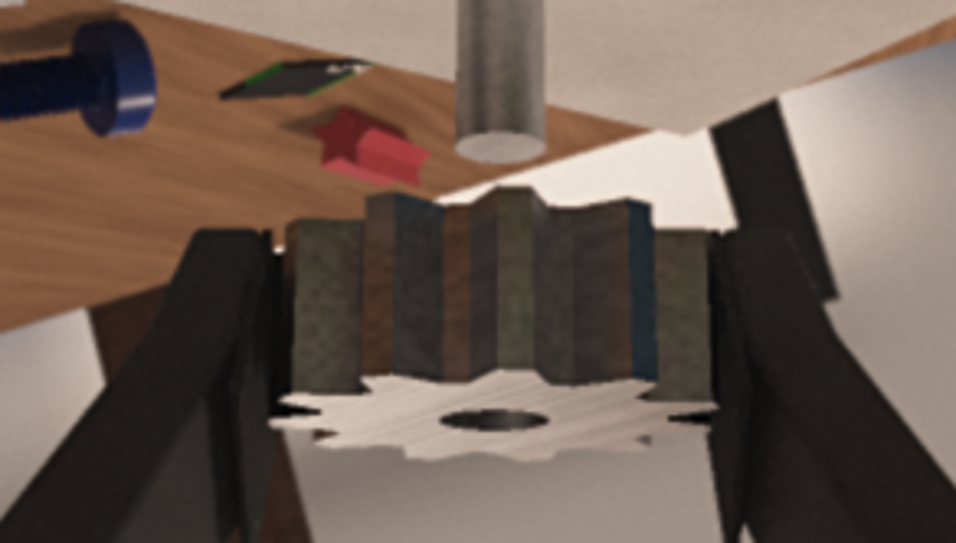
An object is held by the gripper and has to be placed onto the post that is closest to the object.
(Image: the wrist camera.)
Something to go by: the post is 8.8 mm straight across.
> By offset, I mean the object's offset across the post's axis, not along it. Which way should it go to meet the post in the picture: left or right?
Right

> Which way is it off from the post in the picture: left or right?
Left
